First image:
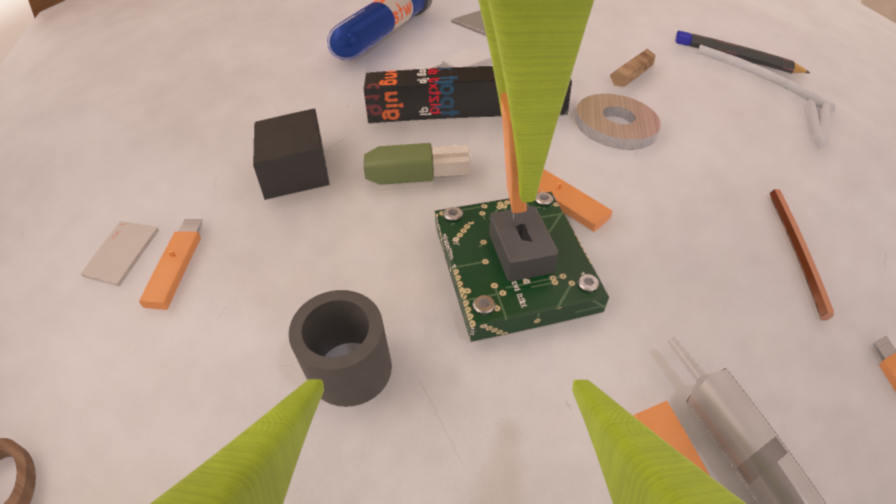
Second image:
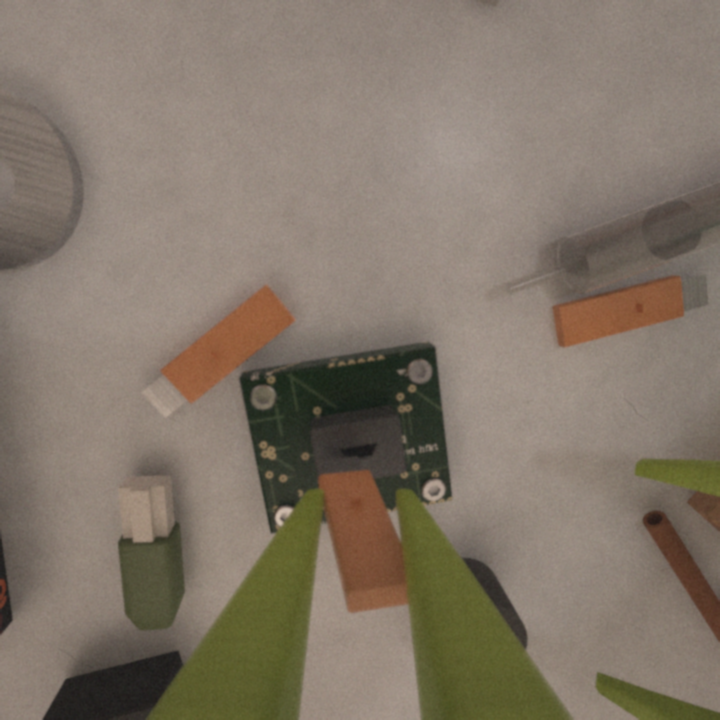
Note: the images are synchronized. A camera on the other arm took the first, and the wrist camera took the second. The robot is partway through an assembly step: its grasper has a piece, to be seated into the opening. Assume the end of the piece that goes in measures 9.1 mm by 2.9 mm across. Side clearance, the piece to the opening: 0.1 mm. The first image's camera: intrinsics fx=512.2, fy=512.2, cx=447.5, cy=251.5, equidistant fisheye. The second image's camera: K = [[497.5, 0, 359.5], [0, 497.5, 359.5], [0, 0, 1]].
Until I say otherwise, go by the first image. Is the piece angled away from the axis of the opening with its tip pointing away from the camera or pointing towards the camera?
Away

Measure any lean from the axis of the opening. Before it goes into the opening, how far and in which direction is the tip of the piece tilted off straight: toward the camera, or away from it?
7.7° away from the camera

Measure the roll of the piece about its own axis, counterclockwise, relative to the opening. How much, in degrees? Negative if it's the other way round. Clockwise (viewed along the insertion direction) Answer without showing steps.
-8.2

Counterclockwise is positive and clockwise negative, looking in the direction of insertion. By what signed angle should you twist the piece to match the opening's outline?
+8.2°

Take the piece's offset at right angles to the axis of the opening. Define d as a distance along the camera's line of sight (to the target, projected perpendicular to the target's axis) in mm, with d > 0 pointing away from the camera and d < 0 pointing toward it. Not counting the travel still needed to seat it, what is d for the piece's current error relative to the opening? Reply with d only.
4.7

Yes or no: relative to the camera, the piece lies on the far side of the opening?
Yes

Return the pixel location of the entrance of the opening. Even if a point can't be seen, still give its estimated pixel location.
(523, 232)

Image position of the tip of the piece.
(516, 214)

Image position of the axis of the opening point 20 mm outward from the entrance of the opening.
(528, 182)

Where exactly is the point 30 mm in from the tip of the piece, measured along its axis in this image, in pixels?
(514, 144)

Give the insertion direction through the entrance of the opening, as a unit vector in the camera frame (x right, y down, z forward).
[0.02, 0.68, 0.73]

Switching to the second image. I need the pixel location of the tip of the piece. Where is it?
(338, 462)

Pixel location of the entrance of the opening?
(359, 452)

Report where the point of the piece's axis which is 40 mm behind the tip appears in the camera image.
(378, 581)

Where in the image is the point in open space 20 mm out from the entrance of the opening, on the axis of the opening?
(368, 488)

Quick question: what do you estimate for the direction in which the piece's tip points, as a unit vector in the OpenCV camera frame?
[-0.21, -0.31, 0.93]

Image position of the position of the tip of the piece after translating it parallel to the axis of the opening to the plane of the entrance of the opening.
(338, 458)

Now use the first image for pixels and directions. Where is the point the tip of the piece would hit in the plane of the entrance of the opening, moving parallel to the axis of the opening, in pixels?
(516, 220)
